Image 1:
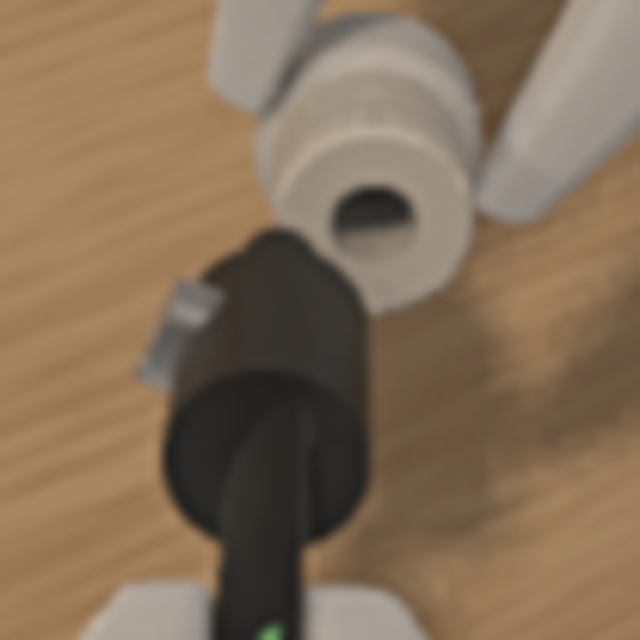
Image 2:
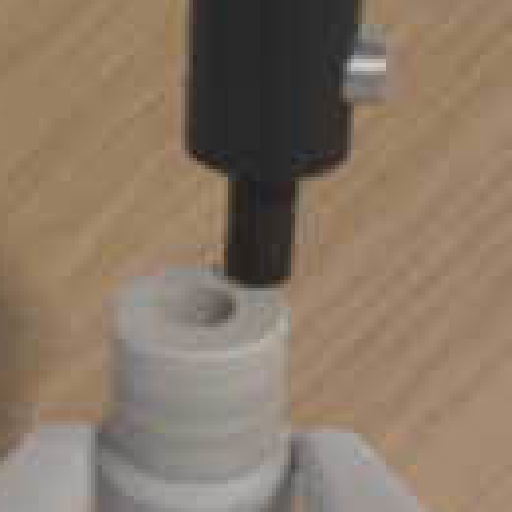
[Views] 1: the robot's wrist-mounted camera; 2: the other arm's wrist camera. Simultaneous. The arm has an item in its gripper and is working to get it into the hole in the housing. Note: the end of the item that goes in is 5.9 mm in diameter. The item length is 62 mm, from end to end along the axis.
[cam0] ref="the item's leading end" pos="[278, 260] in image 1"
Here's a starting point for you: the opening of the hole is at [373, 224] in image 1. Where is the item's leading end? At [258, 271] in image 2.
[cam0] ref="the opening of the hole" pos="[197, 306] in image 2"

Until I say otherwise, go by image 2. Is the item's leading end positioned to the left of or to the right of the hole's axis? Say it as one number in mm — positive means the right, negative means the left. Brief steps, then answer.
Leading end at [258, 271], hole at [197, 306]
Gap along the axis ≈ 0.2 mm
Pushed straight in, it lands at [258, 273]
Its miss has a component of 59.4 px to the right
Scale that way ≈ 11.96 px/mm
Offset = 59.4 / 11.96 = 5.0 mm
Answer: 5.0
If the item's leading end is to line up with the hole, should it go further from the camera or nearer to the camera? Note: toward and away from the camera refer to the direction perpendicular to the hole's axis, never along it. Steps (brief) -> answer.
Image 2: leading end at [258, 271], hole at [197, 306]
Image 1: leading end at [278, 260], hole at [373, 224]
Let g be the gap along the axis, d the offset away from image 2's camera, and s the offset to the right in image 2
s ≈ 5.0 mm
In image 2 it looks 3.1 mm out along the axis: 0.85 g + 0.53 d - 0.01 s = 3.1
In image 1 it looks 2.1 mm out along the axis: 0.4 g + 0.78 d - 0.48 s = 2.1
Solving: g = 0.2 mm, d = 5.7 mm
Answer: Nearer
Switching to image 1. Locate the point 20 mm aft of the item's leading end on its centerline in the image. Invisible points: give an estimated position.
[270, 382]
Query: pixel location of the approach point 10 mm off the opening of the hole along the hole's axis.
[377, 280]
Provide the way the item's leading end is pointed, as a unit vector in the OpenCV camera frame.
[0.11, -0.42, 0.90]
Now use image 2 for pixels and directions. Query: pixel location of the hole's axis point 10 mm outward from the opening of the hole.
[199, 199]
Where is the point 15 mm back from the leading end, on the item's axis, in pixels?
[268, 110]
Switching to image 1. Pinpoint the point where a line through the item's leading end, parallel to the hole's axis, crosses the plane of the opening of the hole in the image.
[278, 259]
